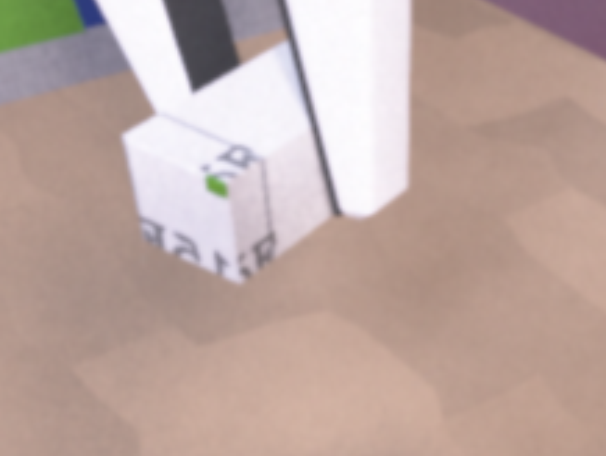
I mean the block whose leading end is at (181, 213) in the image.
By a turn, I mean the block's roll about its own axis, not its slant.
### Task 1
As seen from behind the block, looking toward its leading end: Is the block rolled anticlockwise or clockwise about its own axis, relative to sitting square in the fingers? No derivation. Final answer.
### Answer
Anticlockwise
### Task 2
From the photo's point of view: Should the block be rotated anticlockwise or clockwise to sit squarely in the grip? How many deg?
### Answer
14° anticlockwise
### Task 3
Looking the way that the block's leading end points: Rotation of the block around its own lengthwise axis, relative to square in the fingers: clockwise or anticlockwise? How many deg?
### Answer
14° anticlockwise
